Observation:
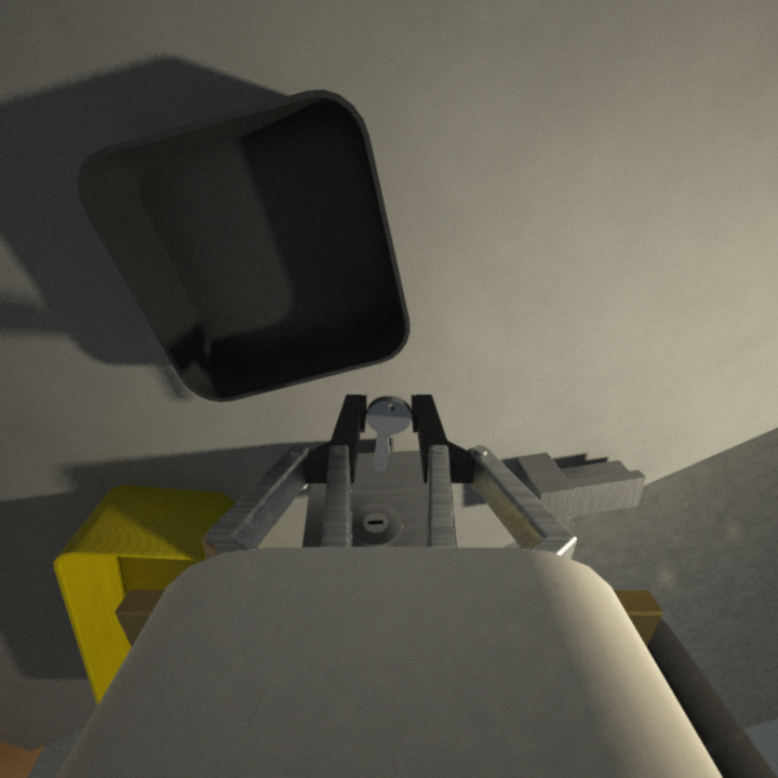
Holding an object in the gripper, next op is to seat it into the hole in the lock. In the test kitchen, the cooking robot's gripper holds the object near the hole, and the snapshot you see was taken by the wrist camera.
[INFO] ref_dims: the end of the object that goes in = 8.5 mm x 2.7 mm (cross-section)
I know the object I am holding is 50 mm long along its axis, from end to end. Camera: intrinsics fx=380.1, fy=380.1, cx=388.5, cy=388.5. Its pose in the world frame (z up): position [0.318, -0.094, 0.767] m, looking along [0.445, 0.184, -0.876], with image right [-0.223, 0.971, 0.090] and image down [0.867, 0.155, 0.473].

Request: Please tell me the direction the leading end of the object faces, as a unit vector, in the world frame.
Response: [0.98, 0.12, -0.17]

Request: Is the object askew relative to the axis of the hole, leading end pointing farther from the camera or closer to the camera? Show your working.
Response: If it were straight, the object would be seen about 50° from end-on
It's seen about 40° from end-on
Its tail end leans 50 - 40 = 10° closer to the camera, so its leading end points farther from the camera
Answer: Farther

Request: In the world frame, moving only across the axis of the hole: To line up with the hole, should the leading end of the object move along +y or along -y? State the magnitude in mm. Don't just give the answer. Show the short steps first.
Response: Move right ≈ -2.9 mm, along [-0.22, 0.97, 0.06]
Move farther from the camera ≈ -1.0 mm, along [-0.01, 0.06, -1.00]
y: -2.9 × 0.97 + -1.0 × 0.06 = -2.9 mm
Answer: -y, 2.9 mm

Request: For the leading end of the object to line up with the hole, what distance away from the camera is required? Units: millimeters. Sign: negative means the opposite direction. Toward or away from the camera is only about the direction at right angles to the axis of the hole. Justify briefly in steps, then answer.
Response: Leading end at (380, 469), hole at (375, 522)
Gap along the axis ≈ 38.4 mm
Pushed straight in, it lands at (380, 520)
Its miss has a component of 1.4 px farther from the camera
Scale that way ≈ 1.34 px/mm
Offset = 1.4 / 1.34 = 1.0 mm
Answer: -1.0

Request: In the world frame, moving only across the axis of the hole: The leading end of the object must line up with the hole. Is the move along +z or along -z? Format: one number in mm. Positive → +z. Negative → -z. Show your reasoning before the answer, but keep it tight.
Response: Move right ≈ -2.9 mm, along [-0.22, 0.97, 0.06]
Move farther from the camera ≈ -1.0 mm, along [-0.01, 0.06, -1.00]
z: -2.9 × 0.06 + -1.0 × -1.0 = 0.8 mm
Answer: 0.8

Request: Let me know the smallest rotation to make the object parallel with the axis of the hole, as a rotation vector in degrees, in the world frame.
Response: [2, -10, 6]

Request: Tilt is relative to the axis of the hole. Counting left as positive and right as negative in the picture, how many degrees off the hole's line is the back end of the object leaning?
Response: -6°

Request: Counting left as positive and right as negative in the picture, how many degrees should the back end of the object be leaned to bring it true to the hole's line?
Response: 6°

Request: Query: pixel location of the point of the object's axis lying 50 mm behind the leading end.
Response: (391, 398)

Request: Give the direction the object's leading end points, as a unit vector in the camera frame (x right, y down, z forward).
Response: [-0.12, 0.79, 0.61]

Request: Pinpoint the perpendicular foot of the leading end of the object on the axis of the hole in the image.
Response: (374, 471)
